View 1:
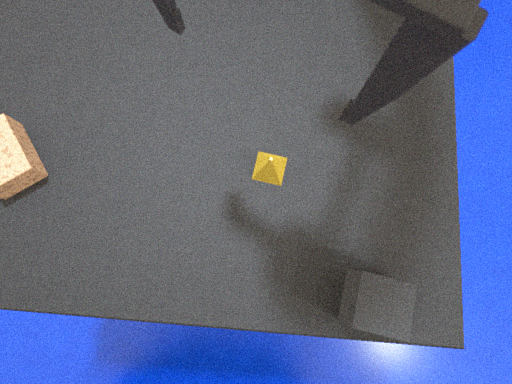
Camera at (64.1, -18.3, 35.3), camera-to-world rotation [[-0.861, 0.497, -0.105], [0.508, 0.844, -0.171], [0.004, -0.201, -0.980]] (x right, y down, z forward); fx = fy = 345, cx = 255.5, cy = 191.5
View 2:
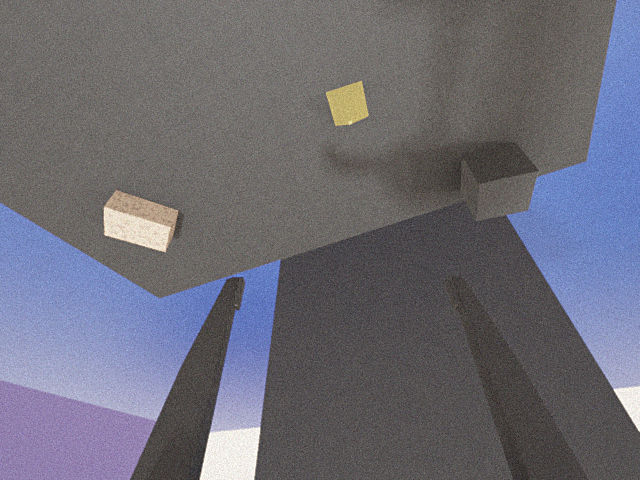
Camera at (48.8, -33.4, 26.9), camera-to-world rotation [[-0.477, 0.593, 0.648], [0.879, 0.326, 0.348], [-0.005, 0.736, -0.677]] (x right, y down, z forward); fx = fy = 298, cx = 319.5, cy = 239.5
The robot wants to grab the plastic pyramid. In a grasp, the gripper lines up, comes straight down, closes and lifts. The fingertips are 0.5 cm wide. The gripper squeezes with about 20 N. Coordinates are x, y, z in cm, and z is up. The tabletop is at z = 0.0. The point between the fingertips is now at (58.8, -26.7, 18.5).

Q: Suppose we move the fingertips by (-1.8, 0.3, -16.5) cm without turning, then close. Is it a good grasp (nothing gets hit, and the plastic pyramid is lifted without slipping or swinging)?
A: No
